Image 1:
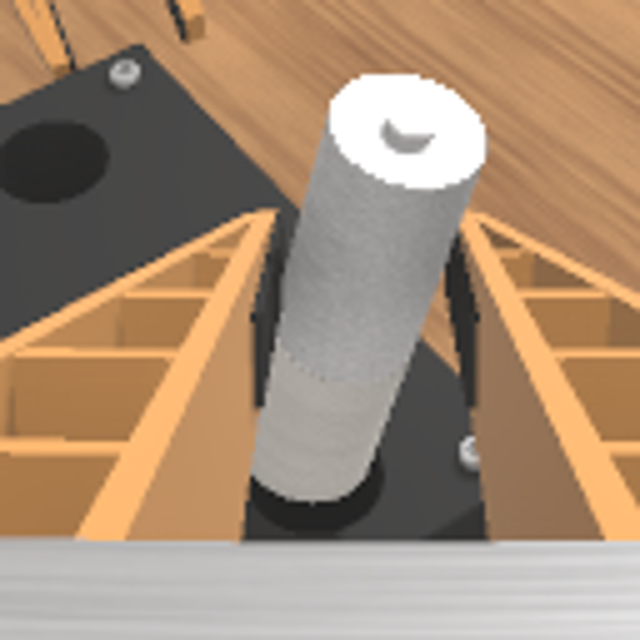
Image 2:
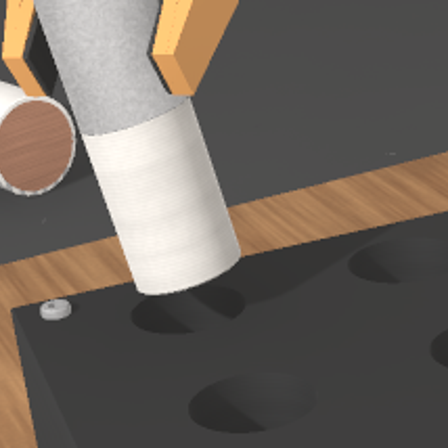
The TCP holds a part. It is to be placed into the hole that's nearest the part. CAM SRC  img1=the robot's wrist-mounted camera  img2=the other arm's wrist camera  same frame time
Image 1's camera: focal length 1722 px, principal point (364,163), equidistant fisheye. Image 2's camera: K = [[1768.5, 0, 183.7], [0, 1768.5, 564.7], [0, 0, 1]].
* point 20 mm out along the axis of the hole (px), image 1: (310,367)
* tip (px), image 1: (304,449)
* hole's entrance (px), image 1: (314,476)
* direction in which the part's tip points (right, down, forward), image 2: [0.32, 0.84, 0.43]
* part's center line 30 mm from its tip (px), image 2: (112,48)
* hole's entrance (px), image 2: (188,308)

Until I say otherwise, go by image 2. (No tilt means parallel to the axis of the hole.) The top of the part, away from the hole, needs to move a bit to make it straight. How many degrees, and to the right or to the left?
11° to the right

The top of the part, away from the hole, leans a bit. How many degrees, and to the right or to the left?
11° to the left
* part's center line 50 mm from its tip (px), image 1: (409,127)

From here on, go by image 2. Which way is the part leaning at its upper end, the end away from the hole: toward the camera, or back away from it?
Back away from it

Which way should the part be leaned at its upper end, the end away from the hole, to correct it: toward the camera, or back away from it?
Toward the camera
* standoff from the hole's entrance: 5.2 mm
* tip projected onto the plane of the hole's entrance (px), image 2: (194,309)
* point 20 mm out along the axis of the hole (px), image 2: (167,163)
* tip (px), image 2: (189,272)
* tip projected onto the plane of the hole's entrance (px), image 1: (306,475)
